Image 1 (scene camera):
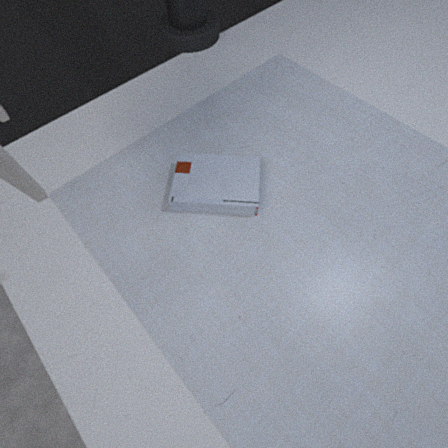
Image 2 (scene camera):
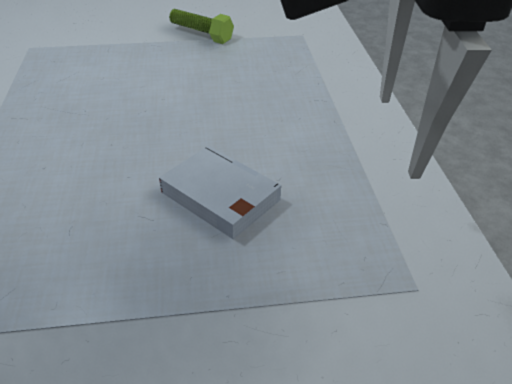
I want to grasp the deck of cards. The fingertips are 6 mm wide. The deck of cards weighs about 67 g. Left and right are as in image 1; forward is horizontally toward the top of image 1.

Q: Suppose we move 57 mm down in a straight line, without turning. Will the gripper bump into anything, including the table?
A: No
